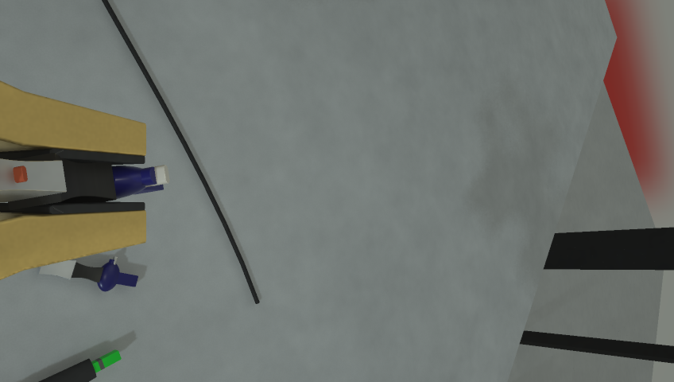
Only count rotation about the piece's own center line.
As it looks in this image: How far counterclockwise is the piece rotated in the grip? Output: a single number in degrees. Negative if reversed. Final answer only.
+9

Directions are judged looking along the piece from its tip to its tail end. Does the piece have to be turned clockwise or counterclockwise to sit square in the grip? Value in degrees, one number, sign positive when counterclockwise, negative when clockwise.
+9
